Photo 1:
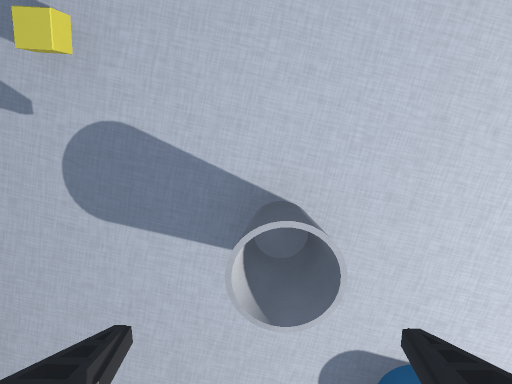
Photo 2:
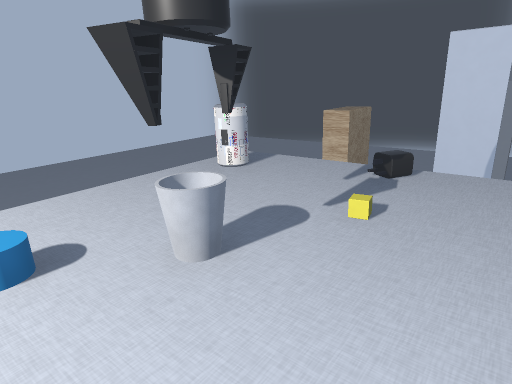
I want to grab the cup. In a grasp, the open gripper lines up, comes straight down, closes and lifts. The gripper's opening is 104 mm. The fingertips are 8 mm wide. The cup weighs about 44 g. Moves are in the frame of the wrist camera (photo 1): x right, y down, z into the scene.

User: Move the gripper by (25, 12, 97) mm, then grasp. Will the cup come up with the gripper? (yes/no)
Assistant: no

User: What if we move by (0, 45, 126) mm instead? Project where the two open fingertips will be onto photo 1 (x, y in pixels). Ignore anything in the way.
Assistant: (190, 329) and (332, 331)
